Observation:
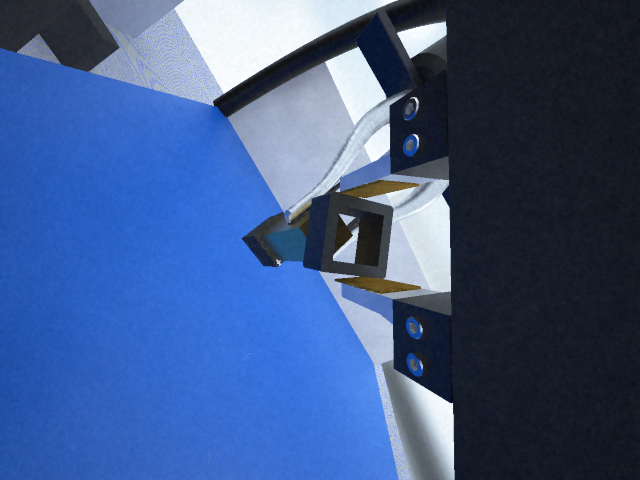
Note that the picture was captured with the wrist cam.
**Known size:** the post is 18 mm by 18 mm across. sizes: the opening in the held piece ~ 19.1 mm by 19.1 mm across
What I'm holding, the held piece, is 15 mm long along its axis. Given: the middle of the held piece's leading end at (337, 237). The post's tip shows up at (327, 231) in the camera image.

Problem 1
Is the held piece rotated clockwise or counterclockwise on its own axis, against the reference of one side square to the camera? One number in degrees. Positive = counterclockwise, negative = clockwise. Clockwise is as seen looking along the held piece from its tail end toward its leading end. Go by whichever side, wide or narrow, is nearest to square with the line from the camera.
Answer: -10

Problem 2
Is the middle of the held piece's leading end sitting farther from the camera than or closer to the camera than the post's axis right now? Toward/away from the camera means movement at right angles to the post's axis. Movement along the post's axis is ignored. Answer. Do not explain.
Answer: farther

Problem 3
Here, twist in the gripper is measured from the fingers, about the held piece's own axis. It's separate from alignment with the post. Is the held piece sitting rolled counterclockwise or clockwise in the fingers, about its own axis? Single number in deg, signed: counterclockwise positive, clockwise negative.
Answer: -10

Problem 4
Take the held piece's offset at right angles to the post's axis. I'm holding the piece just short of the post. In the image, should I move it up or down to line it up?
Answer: up

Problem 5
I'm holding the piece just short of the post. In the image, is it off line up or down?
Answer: down

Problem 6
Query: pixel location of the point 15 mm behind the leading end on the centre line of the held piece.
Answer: (359, 237)

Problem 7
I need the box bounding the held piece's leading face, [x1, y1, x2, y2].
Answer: [302, 196, 369, 274]

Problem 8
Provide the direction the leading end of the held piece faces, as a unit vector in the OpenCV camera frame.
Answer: [-0.43, 0.01, 0.90]

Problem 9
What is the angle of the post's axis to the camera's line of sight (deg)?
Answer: 30 degrees

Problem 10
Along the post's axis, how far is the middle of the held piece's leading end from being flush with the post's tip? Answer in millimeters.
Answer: 3.1 mm

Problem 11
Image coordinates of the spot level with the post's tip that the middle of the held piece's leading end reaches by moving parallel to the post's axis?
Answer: (333, 237)
